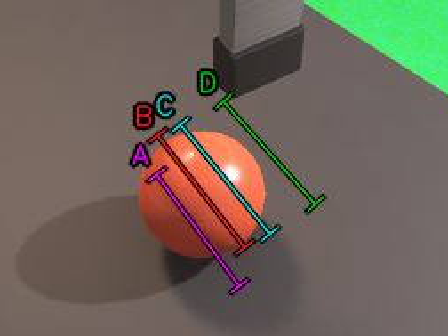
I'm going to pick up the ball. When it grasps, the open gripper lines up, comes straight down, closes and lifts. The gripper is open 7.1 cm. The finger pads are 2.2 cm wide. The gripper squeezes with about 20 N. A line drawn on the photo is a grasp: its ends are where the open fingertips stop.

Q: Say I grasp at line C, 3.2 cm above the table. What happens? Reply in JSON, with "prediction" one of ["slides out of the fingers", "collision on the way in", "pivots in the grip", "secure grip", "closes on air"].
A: {"prediction": "secure grip"}
